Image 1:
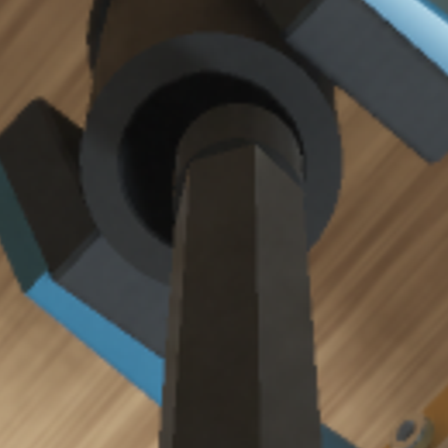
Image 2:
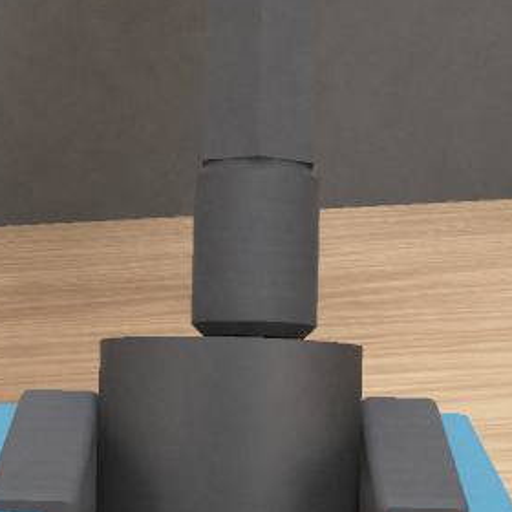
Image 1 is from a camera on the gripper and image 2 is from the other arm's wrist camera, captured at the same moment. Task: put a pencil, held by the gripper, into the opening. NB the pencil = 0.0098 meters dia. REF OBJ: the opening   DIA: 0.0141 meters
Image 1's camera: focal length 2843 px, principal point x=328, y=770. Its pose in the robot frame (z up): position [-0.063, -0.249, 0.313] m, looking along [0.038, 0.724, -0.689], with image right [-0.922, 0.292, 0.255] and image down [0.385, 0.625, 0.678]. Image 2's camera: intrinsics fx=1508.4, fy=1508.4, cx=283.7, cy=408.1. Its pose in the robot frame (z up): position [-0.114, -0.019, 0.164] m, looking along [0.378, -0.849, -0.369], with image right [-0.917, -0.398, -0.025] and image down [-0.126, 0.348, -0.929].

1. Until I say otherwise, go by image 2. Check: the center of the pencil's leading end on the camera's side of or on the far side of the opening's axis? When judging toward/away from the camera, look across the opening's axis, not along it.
Camera's side

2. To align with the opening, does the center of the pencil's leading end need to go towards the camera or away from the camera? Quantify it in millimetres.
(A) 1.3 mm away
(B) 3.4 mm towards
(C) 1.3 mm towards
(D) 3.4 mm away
A

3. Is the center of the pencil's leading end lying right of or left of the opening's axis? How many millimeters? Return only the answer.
Right, 1.7 mm

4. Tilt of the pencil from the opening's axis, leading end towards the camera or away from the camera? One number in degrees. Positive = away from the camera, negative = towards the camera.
0

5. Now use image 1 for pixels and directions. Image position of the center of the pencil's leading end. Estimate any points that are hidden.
x=238, y=162

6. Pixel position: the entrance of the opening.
x=211, y=165

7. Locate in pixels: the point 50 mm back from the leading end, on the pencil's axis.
x=238, y=361

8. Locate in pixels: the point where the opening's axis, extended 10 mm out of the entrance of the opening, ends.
x=210, y=198

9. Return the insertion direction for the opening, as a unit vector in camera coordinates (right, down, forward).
[-0.03, -0.44, 0.90]

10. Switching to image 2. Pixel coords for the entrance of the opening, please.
x=231, y=344

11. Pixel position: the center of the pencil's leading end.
x=253, y=338

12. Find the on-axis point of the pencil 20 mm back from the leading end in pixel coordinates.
x=259, y=81

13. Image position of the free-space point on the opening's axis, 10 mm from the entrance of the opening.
x=234, y=217

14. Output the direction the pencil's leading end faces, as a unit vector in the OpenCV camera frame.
[-0.02, 1.00, -0.01]

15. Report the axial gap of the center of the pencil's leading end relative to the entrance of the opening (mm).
0.4 mm

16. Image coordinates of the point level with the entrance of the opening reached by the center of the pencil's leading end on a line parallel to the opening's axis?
x=253, y=343

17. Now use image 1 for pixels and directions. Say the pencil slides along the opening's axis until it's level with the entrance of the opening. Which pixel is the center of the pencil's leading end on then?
x=238, y=161
